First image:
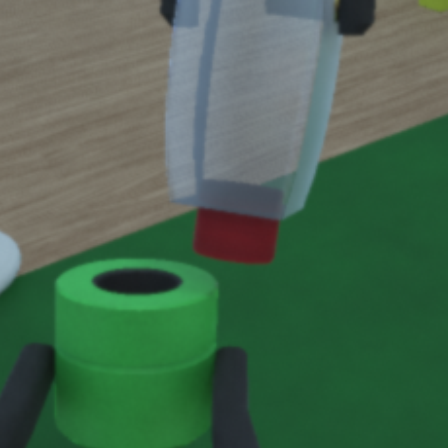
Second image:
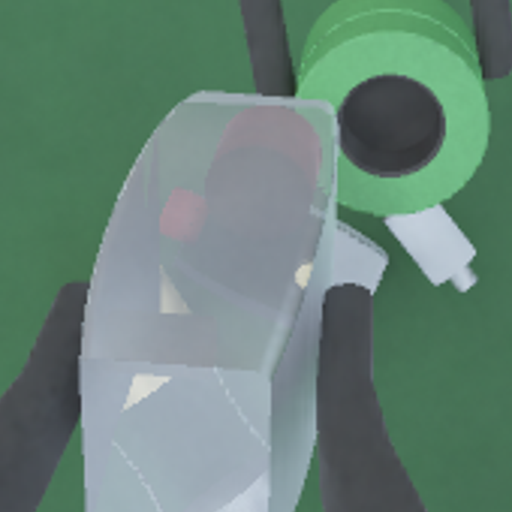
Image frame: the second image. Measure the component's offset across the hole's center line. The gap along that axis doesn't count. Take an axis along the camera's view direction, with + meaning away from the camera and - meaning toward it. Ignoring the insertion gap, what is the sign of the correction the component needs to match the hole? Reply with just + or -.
-

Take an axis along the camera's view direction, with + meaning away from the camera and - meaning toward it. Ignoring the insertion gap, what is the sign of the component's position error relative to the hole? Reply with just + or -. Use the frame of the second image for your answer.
+

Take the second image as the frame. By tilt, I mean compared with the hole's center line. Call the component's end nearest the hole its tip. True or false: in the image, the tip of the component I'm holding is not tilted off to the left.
True

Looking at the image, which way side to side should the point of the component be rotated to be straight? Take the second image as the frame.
Left

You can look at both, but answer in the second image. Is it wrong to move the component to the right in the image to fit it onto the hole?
No

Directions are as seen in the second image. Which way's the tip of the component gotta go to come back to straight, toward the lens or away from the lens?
Away
